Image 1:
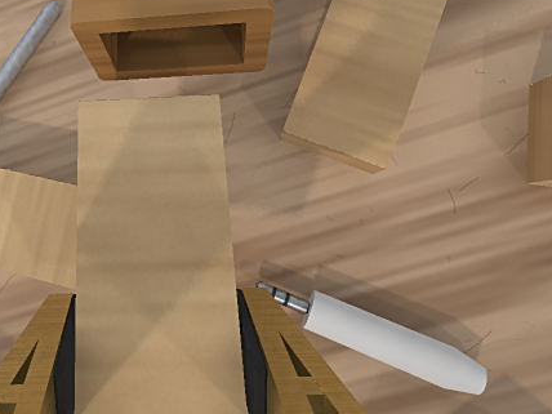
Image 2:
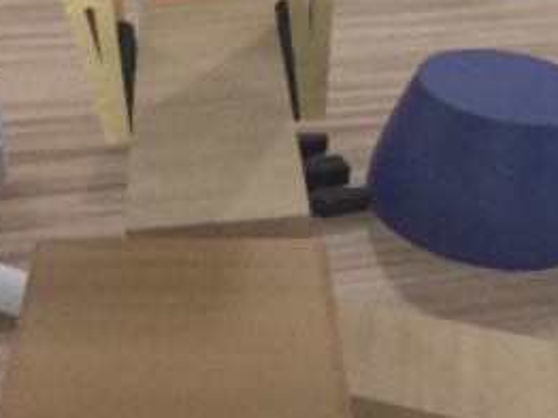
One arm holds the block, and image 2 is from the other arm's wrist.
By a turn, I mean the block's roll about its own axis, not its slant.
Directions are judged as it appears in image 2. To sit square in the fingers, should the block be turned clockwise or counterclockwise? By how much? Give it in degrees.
2° counterclockwise
